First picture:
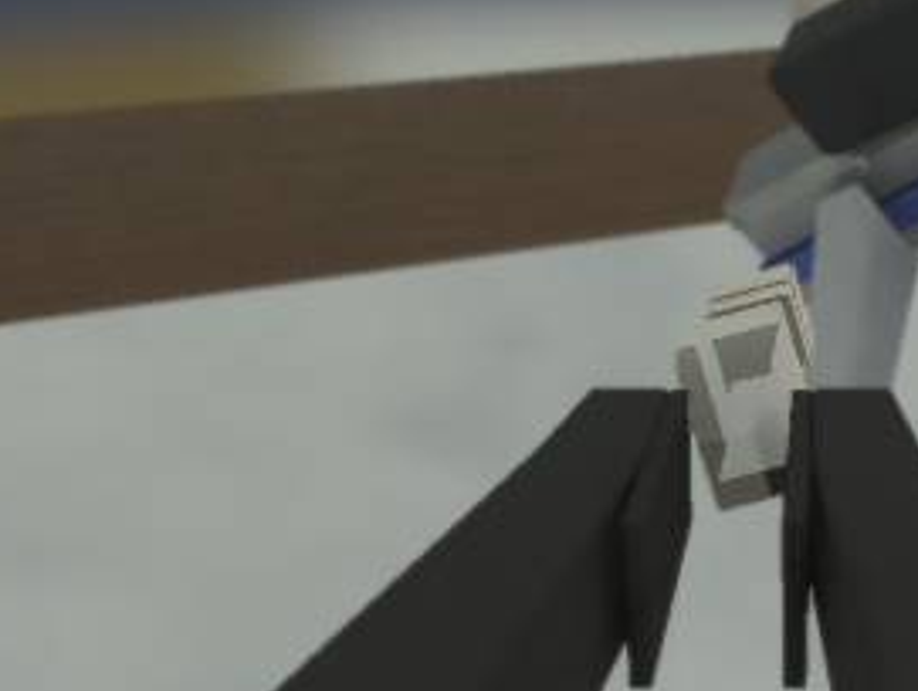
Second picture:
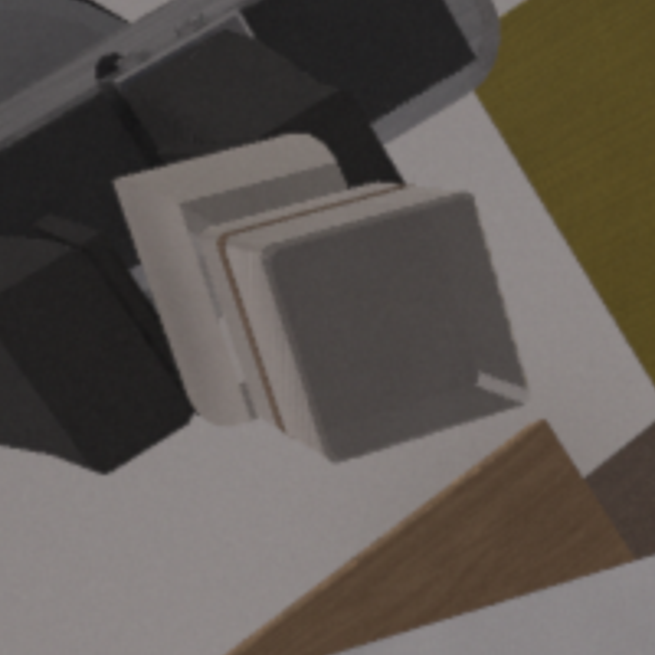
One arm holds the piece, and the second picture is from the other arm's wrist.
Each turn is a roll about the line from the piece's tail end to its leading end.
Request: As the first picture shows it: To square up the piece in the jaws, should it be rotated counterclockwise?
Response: no

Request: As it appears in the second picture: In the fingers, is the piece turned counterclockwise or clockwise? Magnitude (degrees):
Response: clockwise, 15°

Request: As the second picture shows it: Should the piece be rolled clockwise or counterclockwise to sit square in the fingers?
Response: counterclockwise
